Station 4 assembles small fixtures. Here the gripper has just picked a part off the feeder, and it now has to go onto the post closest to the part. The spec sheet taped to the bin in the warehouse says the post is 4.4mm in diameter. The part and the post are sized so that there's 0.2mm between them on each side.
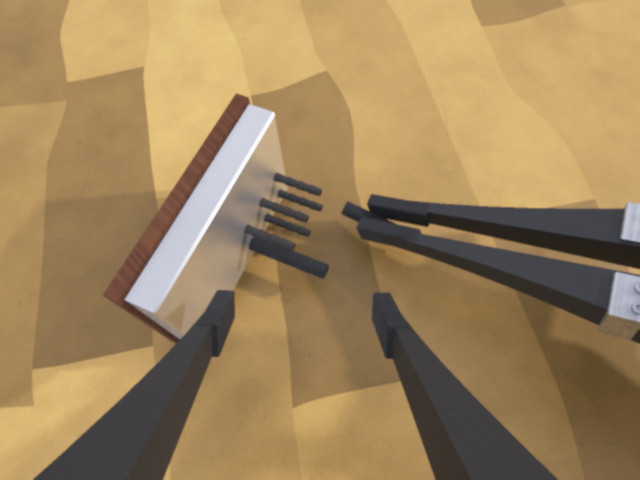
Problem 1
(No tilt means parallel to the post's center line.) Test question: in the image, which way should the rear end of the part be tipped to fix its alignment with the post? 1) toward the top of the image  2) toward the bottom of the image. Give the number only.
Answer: 1

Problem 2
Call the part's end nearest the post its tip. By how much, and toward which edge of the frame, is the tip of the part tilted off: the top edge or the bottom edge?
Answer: 5.3° toward the top edge

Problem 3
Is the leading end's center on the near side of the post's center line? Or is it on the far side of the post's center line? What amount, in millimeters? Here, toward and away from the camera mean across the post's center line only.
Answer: Unclear from this view: probably between 5.0 mm to the near side and 5.0 mm to the far side. A closer look or another angle would help.

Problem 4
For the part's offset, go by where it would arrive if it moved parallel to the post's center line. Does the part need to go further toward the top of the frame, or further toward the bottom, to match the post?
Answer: Further toward the bottom

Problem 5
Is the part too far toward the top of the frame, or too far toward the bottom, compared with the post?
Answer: Too far toward the top
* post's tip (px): [321, 208]
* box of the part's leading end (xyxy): [341, 201, 347, 214]
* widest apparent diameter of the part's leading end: 15 px
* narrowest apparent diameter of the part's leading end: 1 px
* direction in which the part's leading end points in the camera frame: [-0.90, -0.43, 0.10]
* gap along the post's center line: 10.0 mm
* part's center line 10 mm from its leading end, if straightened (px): [363, 214]
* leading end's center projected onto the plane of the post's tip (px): [325, 200]
